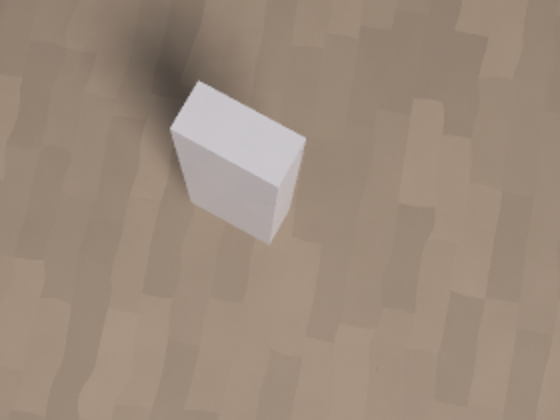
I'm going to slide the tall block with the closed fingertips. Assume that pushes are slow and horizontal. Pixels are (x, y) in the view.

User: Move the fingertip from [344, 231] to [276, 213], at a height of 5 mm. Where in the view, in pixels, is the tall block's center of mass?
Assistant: [239, 175]

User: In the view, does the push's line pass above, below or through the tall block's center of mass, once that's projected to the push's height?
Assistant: Through it

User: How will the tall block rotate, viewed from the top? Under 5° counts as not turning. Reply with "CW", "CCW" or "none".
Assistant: none
